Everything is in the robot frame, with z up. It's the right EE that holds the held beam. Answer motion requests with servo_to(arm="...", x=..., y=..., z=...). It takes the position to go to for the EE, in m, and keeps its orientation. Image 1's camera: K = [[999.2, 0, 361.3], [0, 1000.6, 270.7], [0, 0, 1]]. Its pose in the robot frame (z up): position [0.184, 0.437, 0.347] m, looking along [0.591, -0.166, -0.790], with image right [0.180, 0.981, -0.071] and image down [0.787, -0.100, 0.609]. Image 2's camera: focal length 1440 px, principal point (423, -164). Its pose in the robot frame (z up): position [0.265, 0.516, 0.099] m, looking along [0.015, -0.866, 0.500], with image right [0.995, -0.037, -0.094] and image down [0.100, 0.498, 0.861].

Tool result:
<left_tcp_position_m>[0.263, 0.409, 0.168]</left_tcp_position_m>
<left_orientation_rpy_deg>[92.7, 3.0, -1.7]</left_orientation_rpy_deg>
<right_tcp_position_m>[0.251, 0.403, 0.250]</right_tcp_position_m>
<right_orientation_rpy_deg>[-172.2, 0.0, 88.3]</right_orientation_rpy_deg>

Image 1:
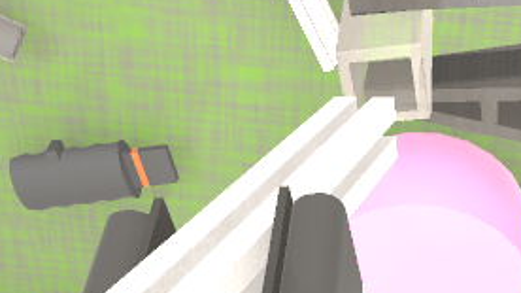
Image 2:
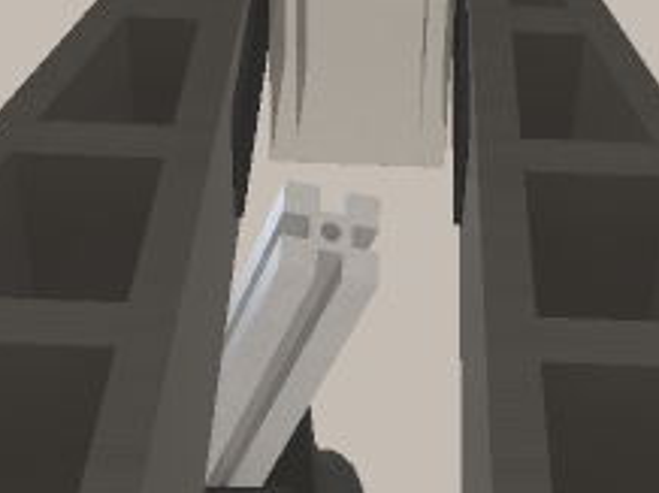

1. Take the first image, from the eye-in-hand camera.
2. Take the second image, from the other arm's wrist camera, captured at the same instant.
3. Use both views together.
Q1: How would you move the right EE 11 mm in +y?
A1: servo_to(arm="right", x=0.251, y=0.414, z=0.250)
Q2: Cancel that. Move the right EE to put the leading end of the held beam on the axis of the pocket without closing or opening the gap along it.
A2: servo_to(arm="right", x=0.254, y=0.405, z=0.250)
